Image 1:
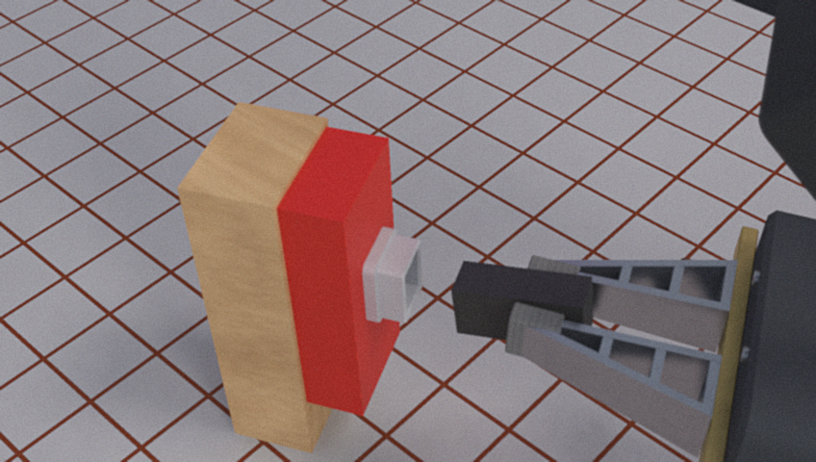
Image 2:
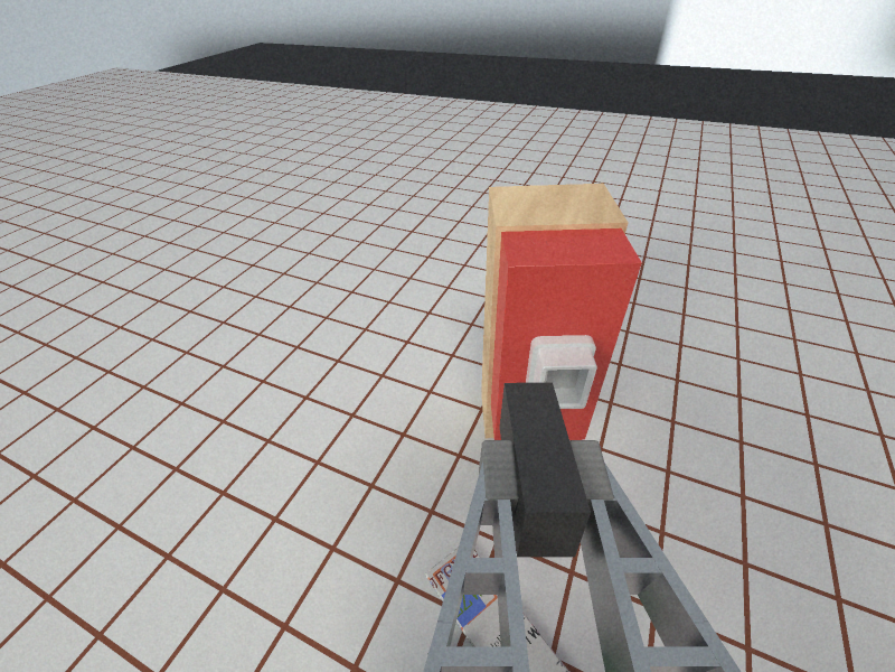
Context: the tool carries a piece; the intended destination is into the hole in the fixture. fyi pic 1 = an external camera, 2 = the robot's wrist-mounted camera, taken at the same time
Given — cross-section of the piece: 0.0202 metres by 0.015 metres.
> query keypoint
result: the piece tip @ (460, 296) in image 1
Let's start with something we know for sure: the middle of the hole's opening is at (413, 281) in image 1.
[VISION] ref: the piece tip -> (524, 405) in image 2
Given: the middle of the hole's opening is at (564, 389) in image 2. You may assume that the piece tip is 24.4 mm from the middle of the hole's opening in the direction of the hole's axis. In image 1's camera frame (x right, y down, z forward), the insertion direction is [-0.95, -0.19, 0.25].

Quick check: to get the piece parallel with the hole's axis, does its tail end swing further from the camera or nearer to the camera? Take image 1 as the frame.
Further
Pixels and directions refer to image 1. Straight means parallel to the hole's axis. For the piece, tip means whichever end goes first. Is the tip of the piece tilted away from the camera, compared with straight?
Yes
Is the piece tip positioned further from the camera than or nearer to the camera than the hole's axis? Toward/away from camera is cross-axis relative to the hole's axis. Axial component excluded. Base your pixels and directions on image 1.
Nearer
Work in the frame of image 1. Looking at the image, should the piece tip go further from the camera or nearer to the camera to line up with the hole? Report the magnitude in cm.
Further, 2.95 cm
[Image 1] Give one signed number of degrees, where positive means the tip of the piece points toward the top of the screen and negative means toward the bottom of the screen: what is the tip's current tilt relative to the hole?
-4
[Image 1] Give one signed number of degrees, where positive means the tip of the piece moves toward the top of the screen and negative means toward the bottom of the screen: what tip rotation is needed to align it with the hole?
4
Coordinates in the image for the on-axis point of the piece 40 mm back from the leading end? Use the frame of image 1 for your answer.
(576, 312)
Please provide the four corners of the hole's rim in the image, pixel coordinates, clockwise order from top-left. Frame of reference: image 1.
(419, 247), (420, 286), (407, 315), (405, 276)
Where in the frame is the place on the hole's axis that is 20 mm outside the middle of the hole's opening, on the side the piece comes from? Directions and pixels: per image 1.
(465, 292)
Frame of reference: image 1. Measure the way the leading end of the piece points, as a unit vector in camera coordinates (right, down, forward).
[-0.94, -0.11, 0.32]
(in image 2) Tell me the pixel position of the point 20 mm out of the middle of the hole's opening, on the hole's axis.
(576, 431)
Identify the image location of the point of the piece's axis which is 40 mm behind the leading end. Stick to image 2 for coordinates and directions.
(548, 520)
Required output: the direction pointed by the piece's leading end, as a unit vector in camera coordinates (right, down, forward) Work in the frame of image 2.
[0.00, -0.60, 0.80]
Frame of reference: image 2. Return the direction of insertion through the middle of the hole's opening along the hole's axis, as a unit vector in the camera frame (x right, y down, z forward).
[0.00, -0.68, 0.73]
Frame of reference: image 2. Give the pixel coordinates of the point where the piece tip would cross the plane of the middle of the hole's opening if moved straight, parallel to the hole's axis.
(515, 353)
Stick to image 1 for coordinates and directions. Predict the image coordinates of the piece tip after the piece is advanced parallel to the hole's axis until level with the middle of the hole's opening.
(392, 282)
